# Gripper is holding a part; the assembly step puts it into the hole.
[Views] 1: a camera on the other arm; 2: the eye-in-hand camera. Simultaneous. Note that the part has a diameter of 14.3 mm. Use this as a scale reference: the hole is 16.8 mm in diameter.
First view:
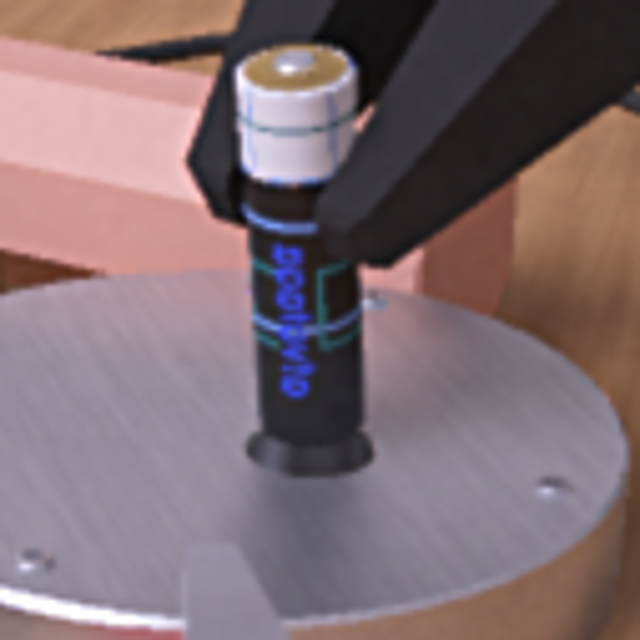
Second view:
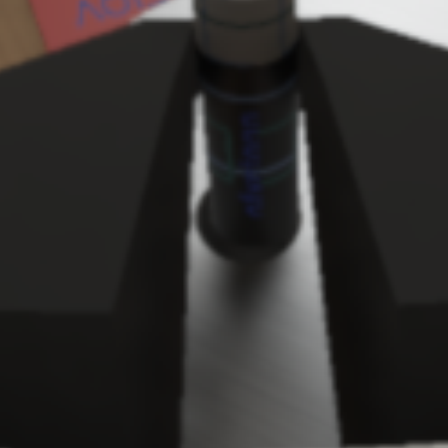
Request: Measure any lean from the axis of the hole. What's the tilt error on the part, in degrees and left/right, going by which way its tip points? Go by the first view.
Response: 4° right
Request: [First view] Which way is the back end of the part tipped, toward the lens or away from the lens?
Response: Toward the lens
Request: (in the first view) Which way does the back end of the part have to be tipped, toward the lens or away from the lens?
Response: Away from the lens
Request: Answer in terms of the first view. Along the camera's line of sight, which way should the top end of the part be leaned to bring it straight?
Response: Away from the camera
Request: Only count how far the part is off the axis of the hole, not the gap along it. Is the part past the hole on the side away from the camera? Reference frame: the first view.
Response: Yes
